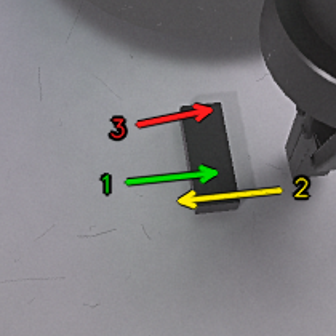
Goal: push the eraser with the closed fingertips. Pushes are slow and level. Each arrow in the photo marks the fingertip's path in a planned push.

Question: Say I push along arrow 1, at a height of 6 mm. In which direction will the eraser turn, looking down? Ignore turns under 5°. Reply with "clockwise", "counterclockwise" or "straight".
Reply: counterclockwise

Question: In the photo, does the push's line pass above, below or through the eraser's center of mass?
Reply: Below it

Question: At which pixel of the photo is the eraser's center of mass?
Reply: (208, 157)

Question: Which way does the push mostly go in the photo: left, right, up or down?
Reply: right

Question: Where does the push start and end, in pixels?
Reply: From (128, 182) to (214, 172)
